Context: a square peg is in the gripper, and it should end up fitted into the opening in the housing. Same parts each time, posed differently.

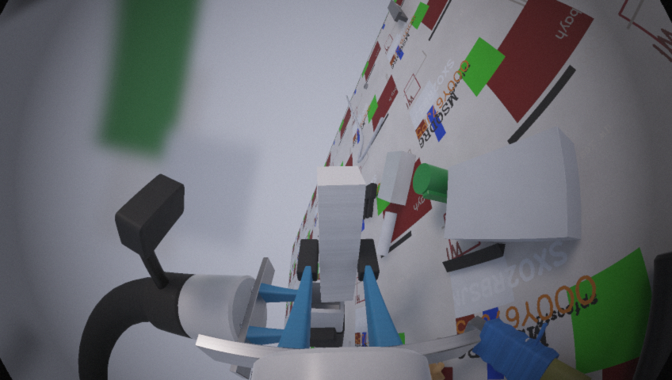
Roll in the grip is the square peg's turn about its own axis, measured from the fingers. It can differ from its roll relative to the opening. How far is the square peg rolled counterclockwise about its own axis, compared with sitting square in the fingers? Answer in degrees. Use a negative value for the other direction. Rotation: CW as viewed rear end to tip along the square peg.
4
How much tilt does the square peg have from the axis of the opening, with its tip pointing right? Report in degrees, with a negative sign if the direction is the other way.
0
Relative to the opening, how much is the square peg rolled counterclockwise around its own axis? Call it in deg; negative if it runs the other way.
6
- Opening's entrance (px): [324, 295]

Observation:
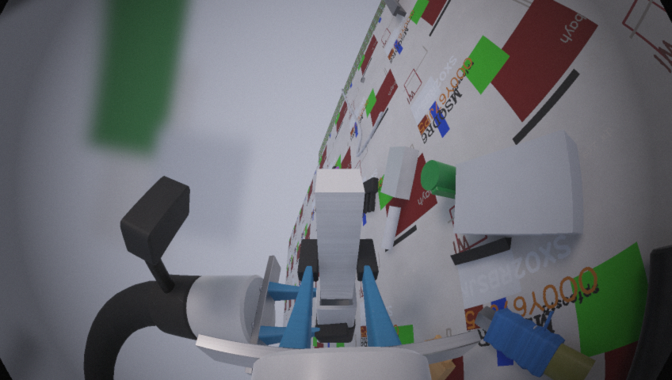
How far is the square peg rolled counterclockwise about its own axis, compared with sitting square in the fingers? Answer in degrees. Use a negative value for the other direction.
0
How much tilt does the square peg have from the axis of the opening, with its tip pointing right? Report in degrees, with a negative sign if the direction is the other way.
0
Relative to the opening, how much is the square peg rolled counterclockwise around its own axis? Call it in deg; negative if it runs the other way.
0
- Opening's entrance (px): [336, 292]

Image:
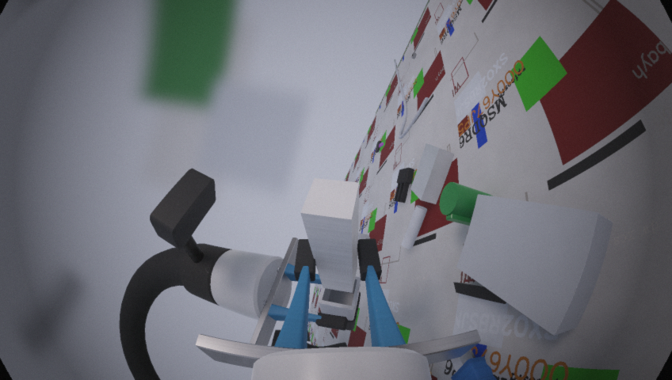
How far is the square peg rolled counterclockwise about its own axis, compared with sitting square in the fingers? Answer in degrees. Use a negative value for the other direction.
-13
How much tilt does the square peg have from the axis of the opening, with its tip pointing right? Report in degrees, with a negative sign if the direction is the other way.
2
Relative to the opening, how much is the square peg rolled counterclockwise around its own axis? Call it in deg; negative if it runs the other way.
1
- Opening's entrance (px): [339, 289]

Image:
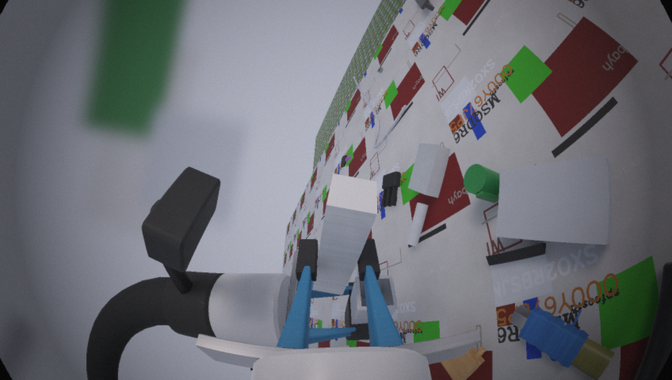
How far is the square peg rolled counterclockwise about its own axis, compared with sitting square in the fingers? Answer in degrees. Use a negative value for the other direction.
-8
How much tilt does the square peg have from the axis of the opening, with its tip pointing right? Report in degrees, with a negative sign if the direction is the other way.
-6
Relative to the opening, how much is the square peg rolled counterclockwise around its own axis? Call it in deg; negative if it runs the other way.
-7
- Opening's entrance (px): [376, 291]
